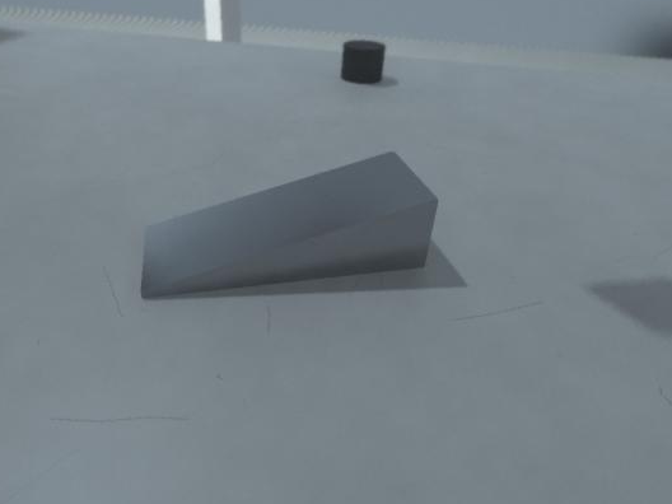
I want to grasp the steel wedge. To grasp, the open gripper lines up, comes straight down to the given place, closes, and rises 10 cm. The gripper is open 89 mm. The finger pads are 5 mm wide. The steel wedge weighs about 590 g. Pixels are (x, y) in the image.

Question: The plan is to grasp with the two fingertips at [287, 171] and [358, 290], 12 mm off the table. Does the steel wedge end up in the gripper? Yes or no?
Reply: Yes
